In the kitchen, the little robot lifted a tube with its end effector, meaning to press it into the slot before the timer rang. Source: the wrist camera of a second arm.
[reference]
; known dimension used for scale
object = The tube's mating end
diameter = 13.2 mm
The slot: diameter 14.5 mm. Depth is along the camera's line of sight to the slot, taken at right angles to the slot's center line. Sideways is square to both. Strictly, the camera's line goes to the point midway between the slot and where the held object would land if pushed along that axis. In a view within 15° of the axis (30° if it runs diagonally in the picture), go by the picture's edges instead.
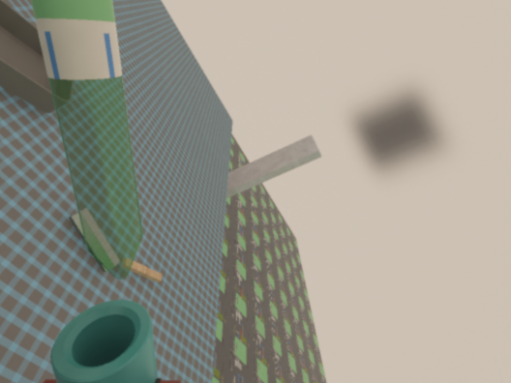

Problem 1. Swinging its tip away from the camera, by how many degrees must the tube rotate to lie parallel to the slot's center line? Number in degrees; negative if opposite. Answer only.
-2
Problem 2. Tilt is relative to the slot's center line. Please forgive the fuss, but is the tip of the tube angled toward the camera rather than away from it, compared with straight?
No
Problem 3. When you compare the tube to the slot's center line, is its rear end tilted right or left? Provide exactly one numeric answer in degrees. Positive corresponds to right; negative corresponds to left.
-1
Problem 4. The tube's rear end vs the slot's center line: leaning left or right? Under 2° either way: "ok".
ok
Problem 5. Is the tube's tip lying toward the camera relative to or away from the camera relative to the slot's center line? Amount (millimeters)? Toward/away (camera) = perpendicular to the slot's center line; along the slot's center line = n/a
Away, 7 mm
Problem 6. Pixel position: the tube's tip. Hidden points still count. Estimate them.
(121, 275)
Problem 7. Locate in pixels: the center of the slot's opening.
(103, 334)
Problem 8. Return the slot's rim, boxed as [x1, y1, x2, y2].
[70, 310, 134, 362]
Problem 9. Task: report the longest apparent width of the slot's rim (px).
70 px
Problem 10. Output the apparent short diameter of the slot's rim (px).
43 px
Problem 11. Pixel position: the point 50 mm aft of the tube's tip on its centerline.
(88, 84)
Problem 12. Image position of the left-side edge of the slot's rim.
(70, 347)
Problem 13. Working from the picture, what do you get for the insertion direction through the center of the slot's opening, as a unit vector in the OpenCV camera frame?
[-0.02, 0.94, 0.34]
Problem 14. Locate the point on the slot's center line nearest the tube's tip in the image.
(97, 301)
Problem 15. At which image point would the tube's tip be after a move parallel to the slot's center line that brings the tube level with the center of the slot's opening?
(126, 305)
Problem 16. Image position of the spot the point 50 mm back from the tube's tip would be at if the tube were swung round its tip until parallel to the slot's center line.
(92, 83)
